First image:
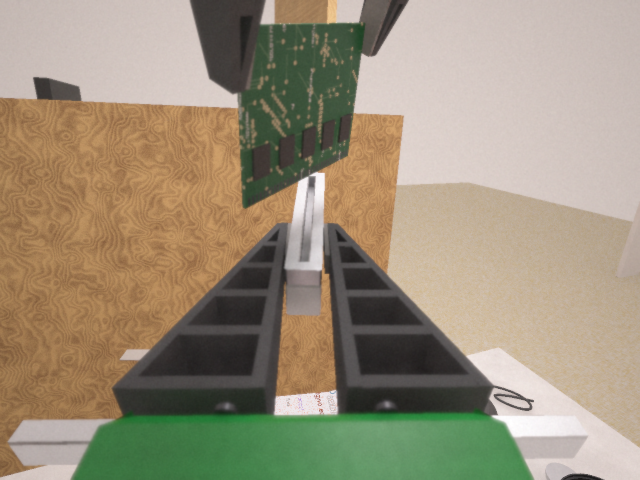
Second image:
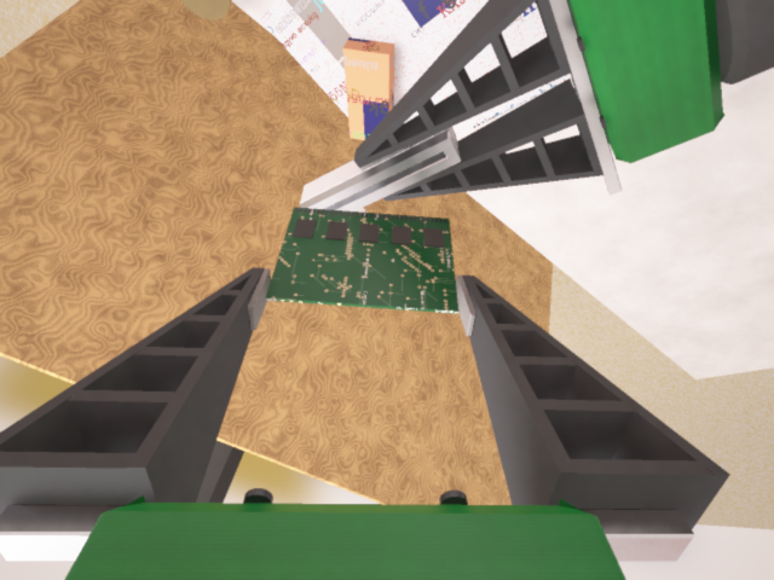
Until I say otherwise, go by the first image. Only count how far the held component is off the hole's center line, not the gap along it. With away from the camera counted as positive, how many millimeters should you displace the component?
-2.7 mm
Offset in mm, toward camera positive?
-2.7 mm
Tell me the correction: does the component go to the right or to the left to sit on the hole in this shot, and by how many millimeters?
To the right, 2.3 millimeters
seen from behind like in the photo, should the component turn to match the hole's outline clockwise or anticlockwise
anticlockwise
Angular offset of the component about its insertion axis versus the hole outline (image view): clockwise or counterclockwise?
clockwise
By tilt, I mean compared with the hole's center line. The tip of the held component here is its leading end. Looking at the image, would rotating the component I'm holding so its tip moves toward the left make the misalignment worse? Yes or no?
Yes
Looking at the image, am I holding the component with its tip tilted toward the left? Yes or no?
Yes
